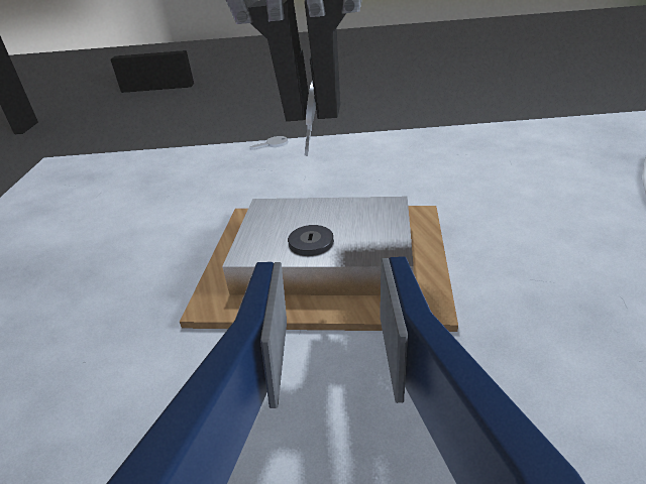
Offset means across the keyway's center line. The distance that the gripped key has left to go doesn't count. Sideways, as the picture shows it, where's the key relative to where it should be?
Too far right
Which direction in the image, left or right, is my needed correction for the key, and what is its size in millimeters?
Left, 3 mm
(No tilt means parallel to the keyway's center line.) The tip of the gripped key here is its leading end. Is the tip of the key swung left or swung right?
It's swung left.
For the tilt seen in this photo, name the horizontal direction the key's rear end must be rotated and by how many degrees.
Left, 11°
